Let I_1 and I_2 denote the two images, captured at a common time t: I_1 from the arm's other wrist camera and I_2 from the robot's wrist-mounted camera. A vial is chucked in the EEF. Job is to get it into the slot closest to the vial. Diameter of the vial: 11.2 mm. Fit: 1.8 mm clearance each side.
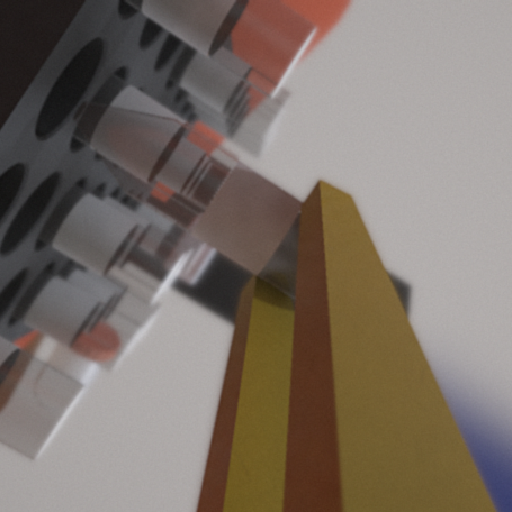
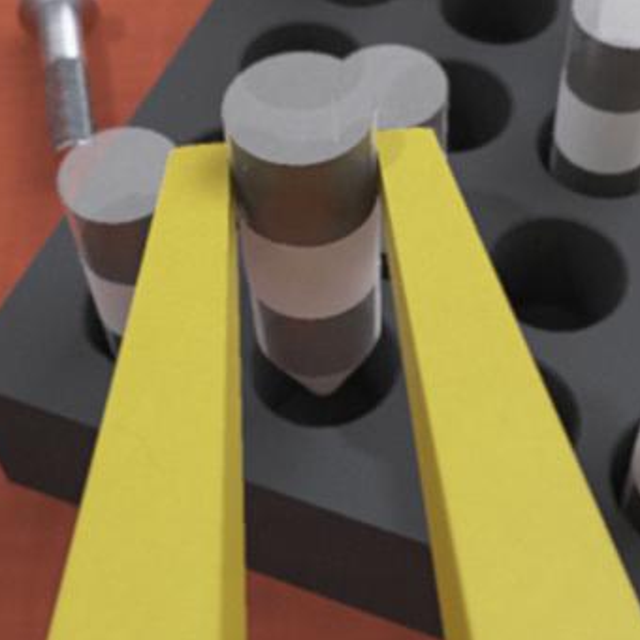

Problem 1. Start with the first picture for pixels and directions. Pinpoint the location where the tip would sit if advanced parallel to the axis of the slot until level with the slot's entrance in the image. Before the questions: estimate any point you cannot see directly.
(57,96)

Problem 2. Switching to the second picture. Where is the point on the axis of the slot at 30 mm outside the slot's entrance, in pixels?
(305,168)

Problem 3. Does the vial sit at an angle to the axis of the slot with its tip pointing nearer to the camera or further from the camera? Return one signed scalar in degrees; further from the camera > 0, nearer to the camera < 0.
-1

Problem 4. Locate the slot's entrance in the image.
(323,360)

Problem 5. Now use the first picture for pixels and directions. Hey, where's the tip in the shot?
(79,110)

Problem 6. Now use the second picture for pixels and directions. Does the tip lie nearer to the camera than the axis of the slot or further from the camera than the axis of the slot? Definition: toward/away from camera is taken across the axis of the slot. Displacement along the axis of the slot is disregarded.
Nearer

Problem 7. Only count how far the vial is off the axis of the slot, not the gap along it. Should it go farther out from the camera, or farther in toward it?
Farther out from the camera, 4 mm.

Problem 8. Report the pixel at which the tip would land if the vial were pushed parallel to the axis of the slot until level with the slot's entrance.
(324,397)

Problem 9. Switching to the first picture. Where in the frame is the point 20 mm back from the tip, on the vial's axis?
(220,200)

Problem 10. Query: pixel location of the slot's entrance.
(72,89)

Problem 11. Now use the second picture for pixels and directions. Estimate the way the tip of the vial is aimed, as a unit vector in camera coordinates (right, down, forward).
[-0.02, 0.62, 0.78]

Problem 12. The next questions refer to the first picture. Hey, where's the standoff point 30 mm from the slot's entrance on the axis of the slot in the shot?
(273,218)

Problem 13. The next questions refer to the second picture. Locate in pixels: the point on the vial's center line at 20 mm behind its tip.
(312,258)

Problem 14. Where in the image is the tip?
(323,381)

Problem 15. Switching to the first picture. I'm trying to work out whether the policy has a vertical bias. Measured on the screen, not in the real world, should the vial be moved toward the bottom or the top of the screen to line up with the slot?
Top

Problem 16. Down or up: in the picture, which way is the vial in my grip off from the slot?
down
